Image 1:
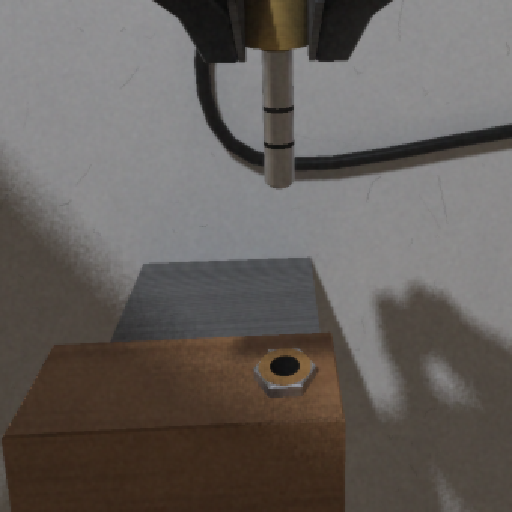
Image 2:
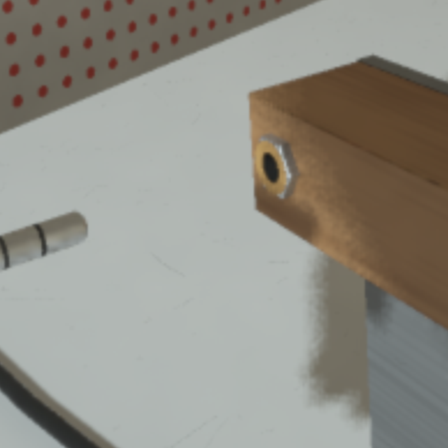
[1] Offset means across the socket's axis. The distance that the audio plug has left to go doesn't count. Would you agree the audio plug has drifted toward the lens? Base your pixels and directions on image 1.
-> Yes
